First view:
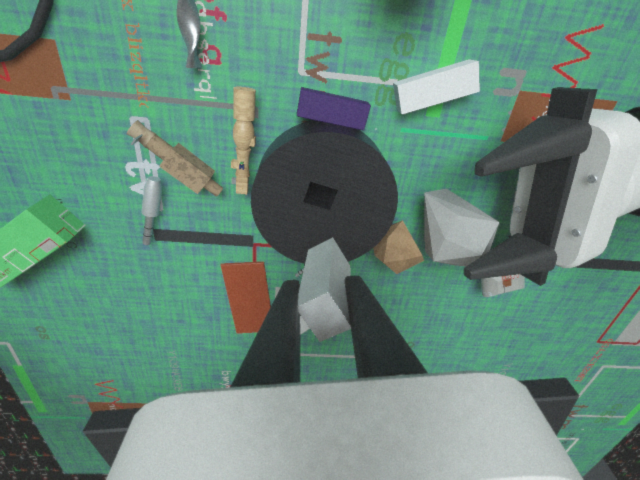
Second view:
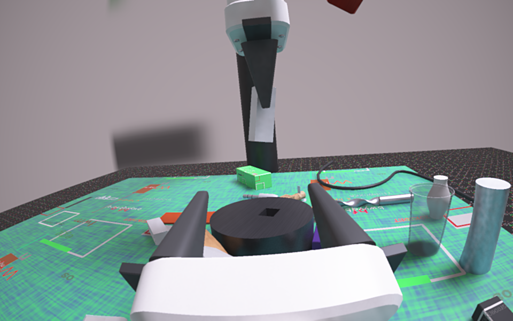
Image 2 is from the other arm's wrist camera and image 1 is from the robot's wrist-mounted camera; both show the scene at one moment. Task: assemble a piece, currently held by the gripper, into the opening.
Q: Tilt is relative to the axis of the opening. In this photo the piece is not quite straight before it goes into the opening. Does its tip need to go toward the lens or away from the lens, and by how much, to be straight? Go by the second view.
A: Away from the lens, 5°

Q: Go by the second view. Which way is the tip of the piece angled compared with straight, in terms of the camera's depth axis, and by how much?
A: Toward the camera, 5°

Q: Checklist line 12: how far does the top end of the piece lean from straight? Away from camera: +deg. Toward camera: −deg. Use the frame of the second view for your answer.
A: 5°

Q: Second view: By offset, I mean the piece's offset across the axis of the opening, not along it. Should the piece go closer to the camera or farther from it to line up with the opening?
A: Farther

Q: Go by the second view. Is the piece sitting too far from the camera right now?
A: No

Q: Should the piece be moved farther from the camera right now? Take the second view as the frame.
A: Yes

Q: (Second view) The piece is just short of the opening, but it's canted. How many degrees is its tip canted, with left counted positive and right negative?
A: +9°

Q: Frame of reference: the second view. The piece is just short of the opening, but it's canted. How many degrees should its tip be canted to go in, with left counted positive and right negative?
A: -9°

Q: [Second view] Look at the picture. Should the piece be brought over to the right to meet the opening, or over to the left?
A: right

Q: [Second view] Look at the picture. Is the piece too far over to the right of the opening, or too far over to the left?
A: left

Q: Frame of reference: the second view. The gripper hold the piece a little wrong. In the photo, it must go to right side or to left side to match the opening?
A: Right side
